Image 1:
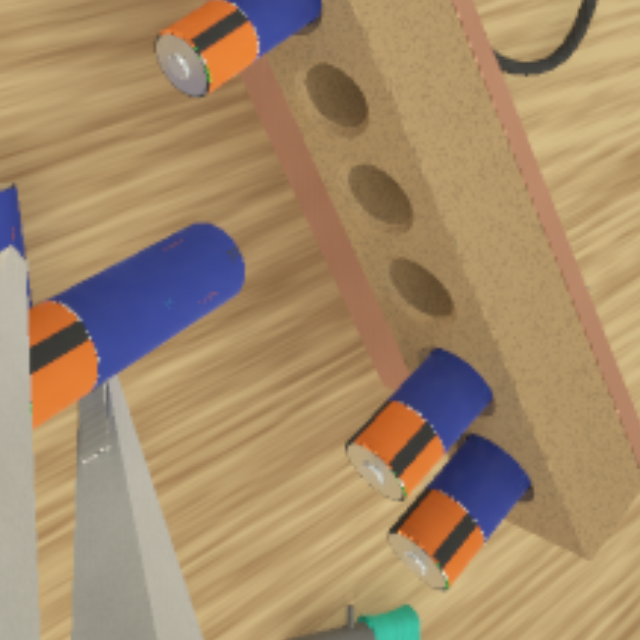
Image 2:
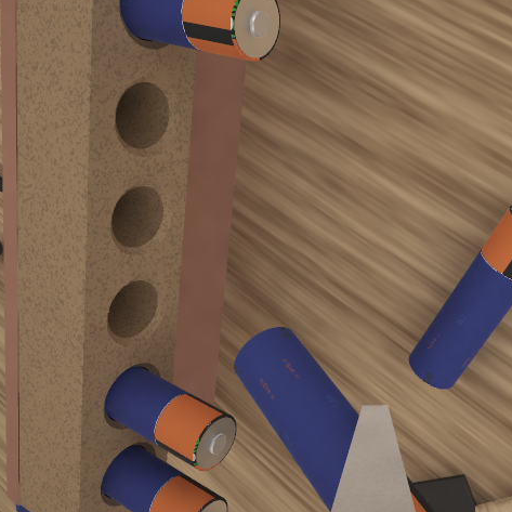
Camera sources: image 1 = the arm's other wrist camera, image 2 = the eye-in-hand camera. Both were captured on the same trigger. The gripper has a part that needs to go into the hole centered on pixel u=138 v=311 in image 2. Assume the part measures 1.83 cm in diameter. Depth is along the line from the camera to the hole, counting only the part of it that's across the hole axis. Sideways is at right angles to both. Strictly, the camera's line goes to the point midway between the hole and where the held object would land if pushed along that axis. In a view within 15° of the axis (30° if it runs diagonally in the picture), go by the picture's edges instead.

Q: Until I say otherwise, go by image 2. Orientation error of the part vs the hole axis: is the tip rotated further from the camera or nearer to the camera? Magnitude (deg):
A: Further, 5°
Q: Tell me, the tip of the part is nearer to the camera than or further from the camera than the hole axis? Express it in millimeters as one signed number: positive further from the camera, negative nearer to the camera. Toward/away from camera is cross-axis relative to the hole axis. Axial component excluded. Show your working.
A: Image 2: tip at (264, 352), hole at (138, 311)
Image 1: tip at (211, 260), hole at (330, 99)
Let g be the gap along the axis, d the offset away from image 2's camera, and s the offset downward in image 2
s ≈ -4.7 mm
In image 2 it looks 33.3 mm out along the axis: 0.73 g + 0.69 d + 0.01 s = 33.3
In image 1 it looks 12.0 mm across the axis (down is positive): -0.86 d - 0.51 s = 12.0
Solving: g = 56.2 mm, d = -11.2 mm
Final answer: -11.2
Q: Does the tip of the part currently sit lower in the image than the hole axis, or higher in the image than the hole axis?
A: Higher
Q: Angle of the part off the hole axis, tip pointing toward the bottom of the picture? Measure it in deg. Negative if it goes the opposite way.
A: -23
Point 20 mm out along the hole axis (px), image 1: (280, 138)
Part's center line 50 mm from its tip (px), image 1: (55, 351)
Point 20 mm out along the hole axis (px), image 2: (183, 333)
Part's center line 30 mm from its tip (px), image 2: (325, 435)
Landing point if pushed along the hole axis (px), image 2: (121, 286)
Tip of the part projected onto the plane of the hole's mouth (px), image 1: (365, 133)
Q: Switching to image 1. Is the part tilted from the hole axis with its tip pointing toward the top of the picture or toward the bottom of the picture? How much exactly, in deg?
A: Down, 7°
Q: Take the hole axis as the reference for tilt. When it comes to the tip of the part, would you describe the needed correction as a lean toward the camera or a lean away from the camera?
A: Toward
